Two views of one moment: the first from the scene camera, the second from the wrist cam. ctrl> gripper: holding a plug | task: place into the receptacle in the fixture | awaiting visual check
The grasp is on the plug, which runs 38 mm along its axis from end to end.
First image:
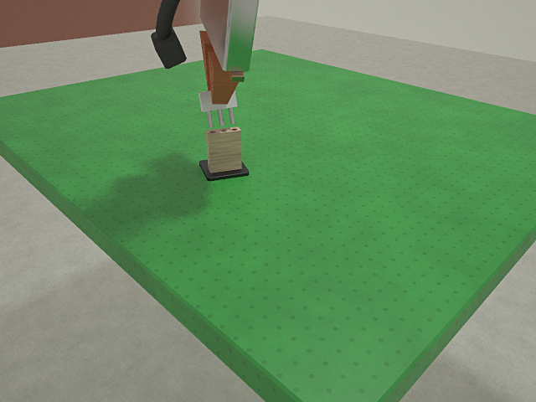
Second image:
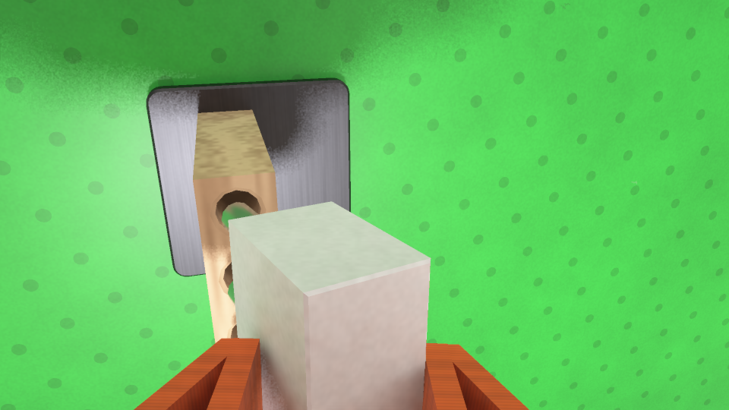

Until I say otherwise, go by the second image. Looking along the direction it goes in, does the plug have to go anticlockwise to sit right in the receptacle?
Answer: Yes
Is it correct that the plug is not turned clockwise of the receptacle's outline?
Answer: No
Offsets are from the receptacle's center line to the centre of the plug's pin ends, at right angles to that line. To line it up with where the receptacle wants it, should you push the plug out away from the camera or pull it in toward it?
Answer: Push out
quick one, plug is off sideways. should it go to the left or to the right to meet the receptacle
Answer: to the right
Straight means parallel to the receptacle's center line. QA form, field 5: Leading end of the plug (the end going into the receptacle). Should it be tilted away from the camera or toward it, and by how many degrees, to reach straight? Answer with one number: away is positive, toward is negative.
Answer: -3°
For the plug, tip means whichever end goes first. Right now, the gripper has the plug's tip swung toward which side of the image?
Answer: Left
